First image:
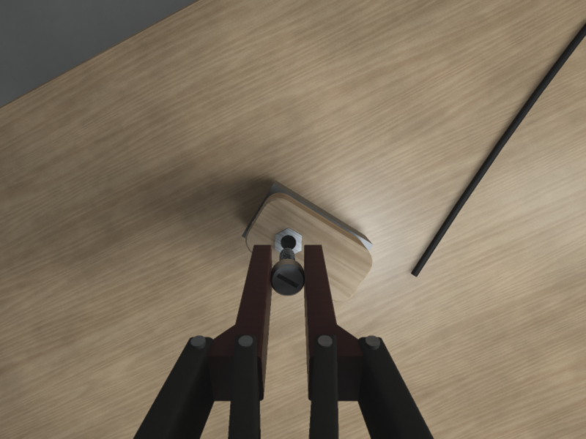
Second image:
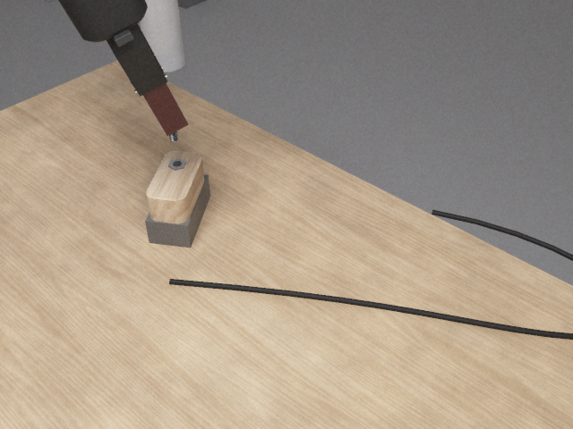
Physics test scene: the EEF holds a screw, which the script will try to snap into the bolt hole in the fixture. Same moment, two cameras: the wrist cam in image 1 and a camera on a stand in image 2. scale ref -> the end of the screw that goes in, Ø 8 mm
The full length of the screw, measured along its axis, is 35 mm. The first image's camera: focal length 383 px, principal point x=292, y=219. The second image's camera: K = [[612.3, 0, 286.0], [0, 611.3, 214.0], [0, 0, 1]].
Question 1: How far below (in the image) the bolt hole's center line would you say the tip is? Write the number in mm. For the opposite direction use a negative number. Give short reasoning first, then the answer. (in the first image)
Tip at x=287, y=254, bolt hole at x=288, y=242
Gap along the axis ≈ 27.7 mm
Pushed straight in, it lands at x=287, y=242
Its miss has a component of 0.4 px toward the top of the picture
Scale that way ≈ 1.63 px/mm
Offset = 0.4 / 1.63 = 0.2 mm
=> -0.2

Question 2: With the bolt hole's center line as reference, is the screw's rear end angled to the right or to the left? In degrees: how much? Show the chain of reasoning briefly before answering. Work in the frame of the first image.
Tip at x=287, y=254
30 mm back along its center line: x=287, y=276
If it were straight, that would be at x=286, y=272
The difference has a component of 1.4 px to the right
At about 2.23 px/mm, that's 1.4 / 2.23 = 0.6 mm
Its rear end leans asin(0.6 / 30) = 1° that way, so its tip points to the left
=> right, 1°

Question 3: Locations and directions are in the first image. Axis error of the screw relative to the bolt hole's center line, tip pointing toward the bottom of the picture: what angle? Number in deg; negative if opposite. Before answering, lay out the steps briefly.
Tip at x=287, y=254
30 mm back along its center line: x=287, y=276
If it were straight, that would be at x=286, y=272
The difference has a component of 3.4 px toward the bottom of the picture
At about 2.13 px/mm, that's 3.4 / 2.13 = 1.6 mm
Its rear end leans asin(1.6 / 30) = 3° that way, so its tip points toward the top of the picture
=> -3
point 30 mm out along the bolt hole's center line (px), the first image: x=287, y=256
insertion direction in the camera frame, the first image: [0.00, -0.18, 0.98]
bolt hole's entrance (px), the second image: x=177, y=163
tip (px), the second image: x=174, y=140
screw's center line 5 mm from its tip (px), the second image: x=173, y=135
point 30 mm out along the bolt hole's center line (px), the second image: x=173, y=138
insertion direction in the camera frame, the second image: [-0.01, 0.75, 0.66]
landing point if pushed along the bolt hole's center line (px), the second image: x=177, y=163
